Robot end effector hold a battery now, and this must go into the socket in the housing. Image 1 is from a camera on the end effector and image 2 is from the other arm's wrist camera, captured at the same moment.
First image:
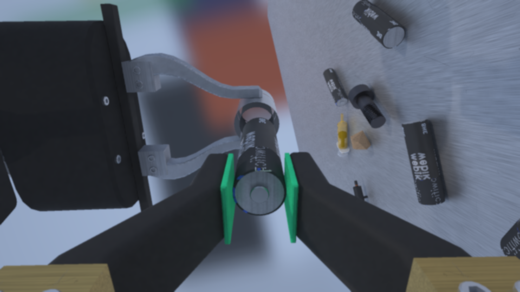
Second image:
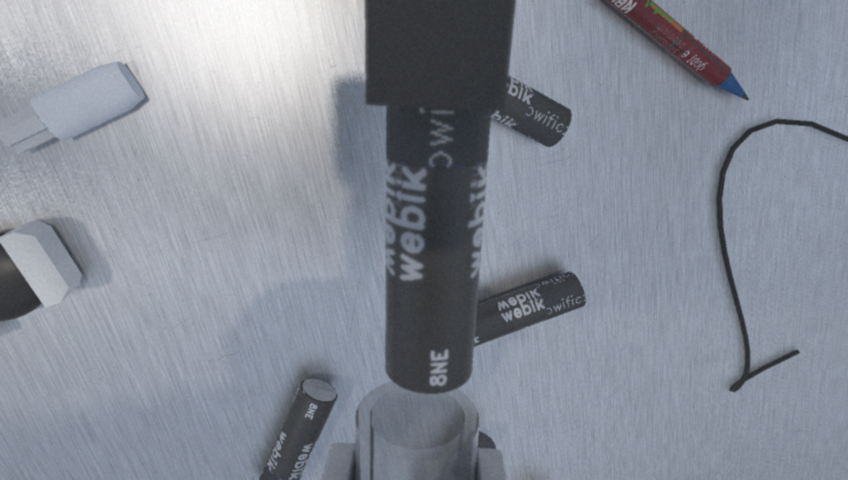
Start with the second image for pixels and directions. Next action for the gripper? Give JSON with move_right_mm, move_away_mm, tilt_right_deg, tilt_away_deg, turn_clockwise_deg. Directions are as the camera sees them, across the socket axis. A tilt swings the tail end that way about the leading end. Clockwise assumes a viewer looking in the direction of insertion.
{"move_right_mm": -1.9, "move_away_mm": -1.3, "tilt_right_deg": 0, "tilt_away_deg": 0, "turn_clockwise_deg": 0}
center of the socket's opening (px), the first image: (256, 124)
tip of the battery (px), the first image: (259, 133)
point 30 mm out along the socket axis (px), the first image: (256, 142)
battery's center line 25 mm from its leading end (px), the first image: (259, 149)
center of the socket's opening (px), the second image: (417, 414)
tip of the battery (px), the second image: (428, 367)
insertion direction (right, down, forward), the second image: [-0.04, 0.94, 0.34]
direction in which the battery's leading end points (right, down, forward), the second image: [-0.03, 0.94, 0.35]
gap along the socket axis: 11.0 mm
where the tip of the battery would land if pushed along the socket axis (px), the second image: (426, 411)
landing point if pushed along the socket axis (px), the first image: (259, 127)
